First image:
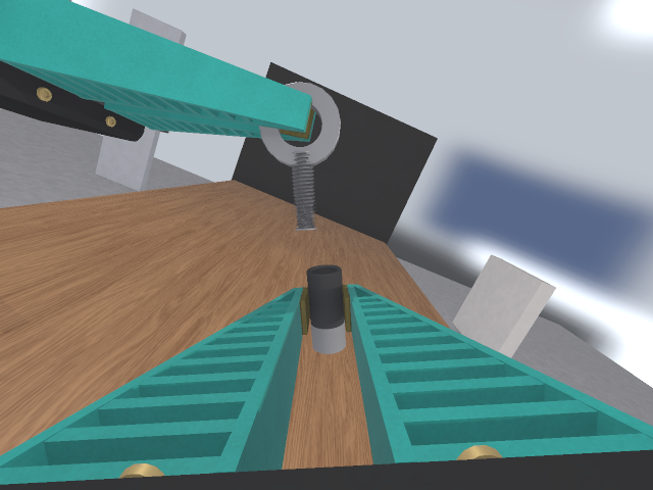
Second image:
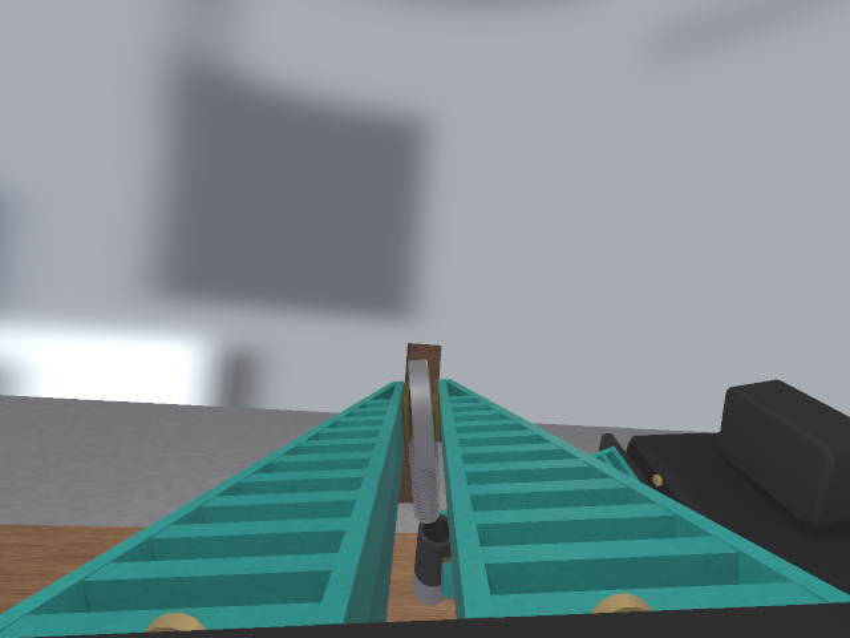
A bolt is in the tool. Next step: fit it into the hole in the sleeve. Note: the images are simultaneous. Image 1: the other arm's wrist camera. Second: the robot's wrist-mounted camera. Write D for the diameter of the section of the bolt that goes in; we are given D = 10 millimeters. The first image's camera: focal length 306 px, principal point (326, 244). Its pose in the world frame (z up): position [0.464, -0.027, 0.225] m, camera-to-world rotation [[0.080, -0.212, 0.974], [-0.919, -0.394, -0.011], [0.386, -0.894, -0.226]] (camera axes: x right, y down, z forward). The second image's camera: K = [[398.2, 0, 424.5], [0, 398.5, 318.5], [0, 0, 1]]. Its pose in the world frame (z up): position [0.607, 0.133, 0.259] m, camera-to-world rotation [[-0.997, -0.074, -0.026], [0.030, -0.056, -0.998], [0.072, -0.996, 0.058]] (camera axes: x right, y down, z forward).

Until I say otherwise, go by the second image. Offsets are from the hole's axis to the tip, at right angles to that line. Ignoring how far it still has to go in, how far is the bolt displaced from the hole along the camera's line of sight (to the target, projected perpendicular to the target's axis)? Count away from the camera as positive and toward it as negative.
-8.0 mm

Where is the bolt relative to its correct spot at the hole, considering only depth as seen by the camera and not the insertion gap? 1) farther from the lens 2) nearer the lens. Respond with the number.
2

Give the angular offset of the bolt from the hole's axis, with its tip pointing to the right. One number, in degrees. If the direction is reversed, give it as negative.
7

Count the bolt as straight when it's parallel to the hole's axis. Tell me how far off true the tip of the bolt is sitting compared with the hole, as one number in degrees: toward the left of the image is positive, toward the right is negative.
-7°

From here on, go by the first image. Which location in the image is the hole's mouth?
(324, 269)

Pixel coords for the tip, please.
(305, 229)

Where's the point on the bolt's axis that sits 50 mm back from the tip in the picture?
(299, 113)

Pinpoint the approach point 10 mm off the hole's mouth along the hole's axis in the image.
(322, 246)

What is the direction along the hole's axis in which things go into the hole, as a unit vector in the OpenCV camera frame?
[0.06, 0.98, 0.21]

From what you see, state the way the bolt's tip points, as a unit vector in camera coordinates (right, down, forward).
[0.05, 1.00, 0.08]

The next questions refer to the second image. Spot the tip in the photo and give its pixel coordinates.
(427, 512)

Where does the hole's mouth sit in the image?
(437, 528)

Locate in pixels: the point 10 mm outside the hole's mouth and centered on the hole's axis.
(439, 510)

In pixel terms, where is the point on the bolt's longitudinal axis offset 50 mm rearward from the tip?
(420, 399)

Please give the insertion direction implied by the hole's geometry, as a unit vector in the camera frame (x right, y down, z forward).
[-0.08, 0.92, 0.39]

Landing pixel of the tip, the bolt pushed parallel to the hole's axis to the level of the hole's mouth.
(423, 544)

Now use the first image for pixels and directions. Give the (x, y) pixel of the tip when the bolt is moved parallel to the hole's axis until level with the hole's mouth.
(308, 266)
